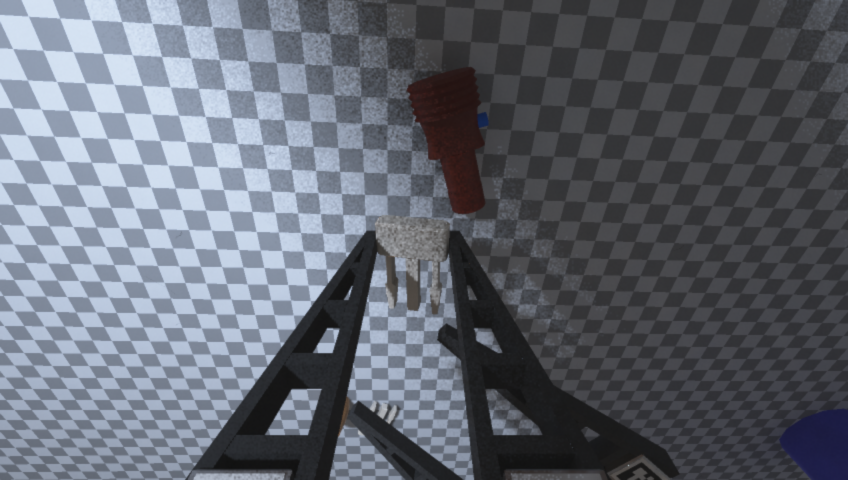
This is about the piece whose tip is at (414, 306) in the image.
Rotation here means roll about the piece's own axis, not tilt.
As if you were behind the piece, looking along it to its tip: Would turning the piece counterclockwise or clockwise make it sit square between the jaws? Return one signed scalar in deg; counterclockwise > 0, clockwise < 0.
+11
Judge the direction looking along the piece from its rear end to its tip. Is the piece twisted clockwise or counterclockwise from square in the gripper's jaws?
Clockwise
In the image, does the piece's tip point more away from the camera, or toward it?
Away
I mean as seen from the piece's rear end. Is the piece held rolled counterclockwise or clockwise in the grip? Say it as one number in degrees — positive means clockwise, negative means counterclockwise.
+11
